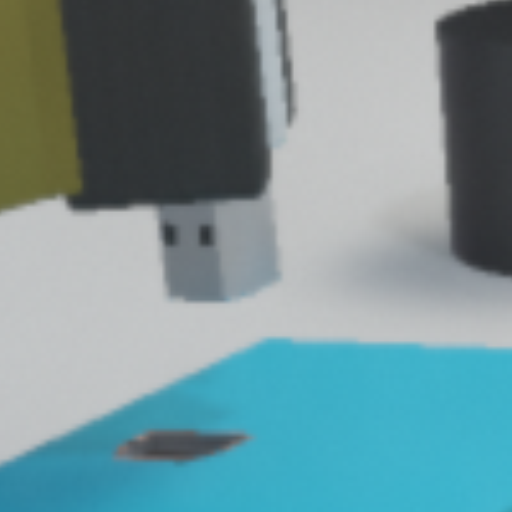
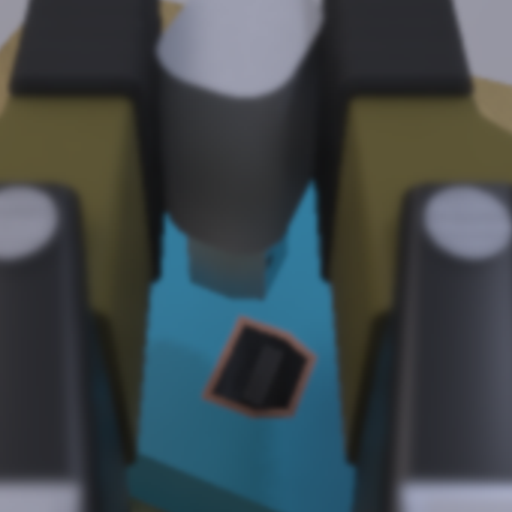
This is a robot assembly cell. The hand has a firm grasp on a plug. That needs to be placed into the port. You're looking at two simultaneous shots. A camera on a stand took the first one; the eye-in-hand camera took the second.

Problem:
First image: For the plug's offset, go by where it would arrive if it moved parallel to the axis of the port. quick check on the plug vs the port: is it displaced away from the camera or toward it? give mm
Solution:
away from the camera, 1.0 mm
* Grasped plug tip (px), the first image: x=218, y=290
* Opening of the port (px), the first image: x=177, y=446
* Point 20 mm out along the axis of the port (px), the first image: x=155, y=211
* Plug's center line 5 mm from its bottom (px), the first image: x=211, y=232
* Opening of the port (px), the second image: x=262, y=370
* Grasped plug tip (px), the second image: x=241, y=264
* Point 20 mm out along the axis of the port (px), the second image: x=255, y=260
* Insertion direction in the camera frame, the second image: [0.05, 0.72, 0.69]
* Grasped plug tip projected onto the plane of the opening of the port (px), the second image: x=247, y=332
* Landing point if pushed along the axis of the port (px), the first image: x=231, y=438
